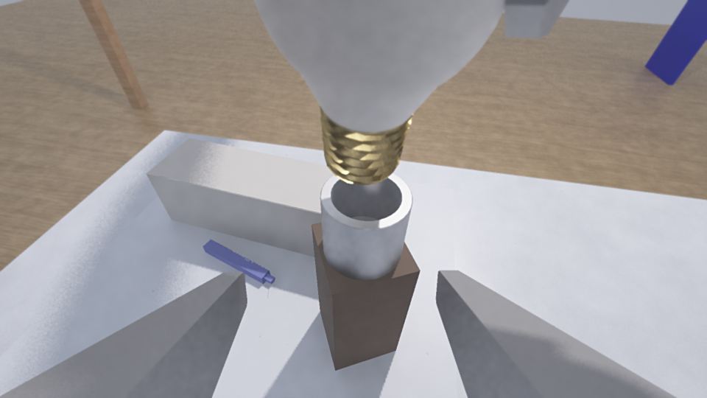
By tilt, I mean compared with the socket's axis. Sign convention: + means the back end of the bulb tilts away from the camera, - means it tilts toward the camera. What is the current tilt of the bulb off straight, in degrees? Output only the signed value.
-17
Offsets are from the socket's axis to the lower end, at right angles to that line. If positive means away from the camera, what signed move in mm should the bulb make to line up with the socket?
-0.8 mm
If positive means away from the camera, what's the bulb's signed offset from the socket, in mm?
+0.8 mm
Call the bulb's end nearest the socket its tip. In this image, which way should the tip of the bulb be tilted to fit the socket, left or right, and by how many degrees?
Right, 2 degrees
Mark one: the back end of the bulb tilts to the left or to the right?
right
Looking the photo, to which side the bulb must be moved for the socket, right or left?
Right
